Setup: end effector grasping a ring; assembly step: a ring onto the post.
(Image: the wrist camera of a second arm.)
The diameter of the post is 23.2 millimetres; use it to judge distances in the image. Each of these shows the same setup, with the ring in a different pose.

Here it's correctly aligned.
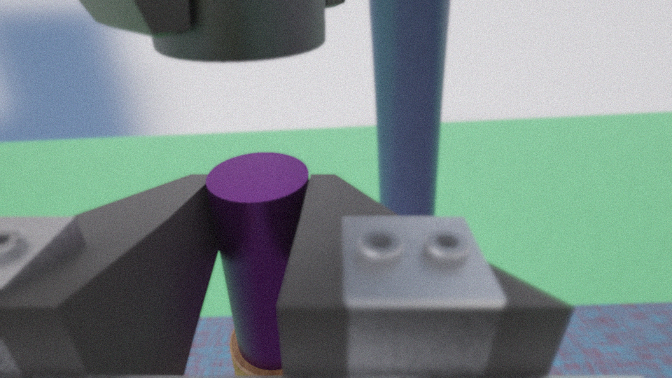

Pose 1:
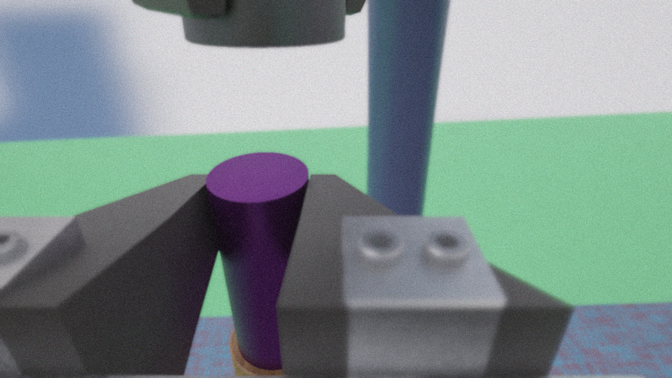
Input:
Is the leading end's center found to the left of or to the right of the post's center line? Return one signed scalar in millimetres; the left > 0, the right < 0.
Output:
-5
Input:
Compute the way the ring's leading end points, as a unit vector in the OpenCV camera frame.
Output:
[-0.01, 0.90, 0.45]

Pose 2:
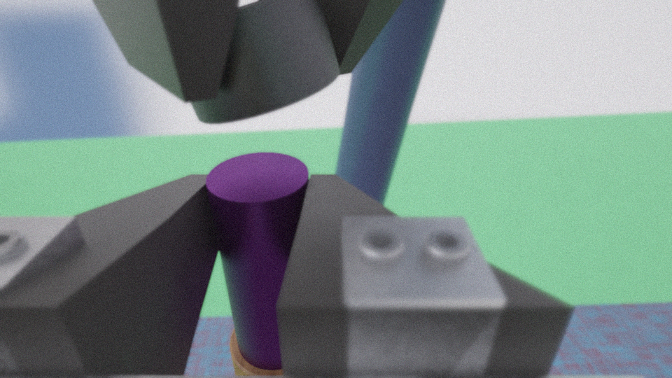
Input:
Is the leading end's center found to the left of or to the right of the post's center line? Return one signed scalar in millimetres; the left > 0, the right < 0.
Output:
-4
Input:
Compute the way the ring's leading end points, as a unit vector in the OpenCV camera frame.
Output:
[0.27, 0.85, 0.46]

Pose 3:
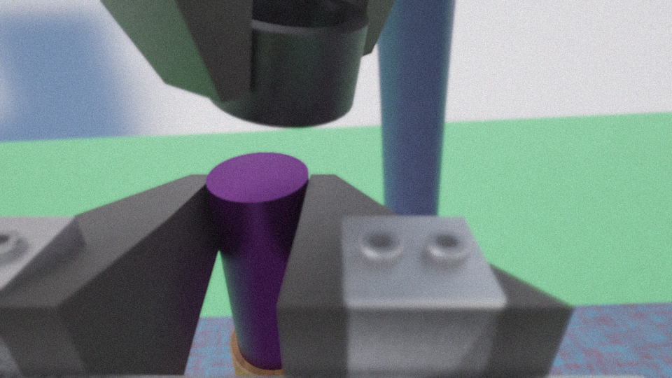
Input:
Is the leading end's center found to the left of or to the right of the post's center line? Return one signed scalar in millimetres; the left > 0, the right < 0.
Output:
-7
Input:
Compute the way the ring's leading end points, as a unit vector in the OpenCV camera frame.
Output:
[-0.14, 0.78, 0.61]

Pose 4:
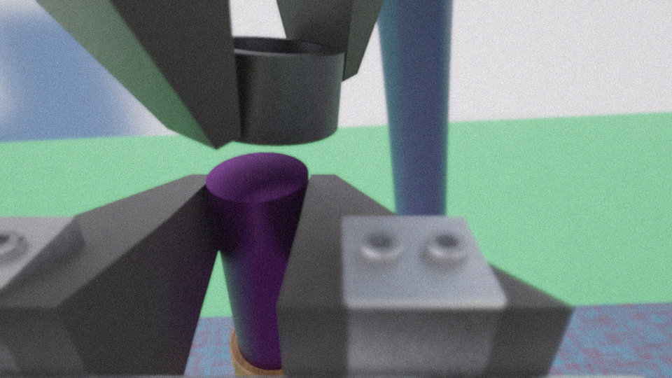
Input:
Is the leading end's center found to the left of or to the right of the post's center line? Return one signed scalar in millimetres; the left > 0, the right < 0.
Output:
-4
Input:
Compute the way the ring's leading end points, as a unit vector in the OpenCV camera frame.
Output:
[-0.08, 0.90, 0.43]

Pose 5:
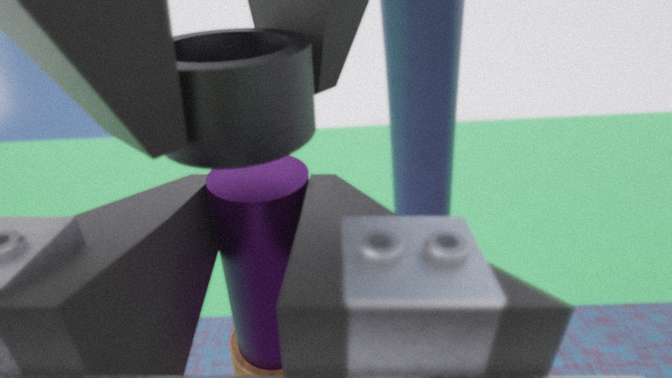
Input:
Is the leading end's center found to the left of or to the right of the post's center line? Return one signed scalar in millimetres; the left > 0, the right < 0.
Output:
3
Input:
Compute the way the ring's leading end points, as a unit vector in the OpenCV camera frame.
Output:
[0.03, 0.85, 0.53]
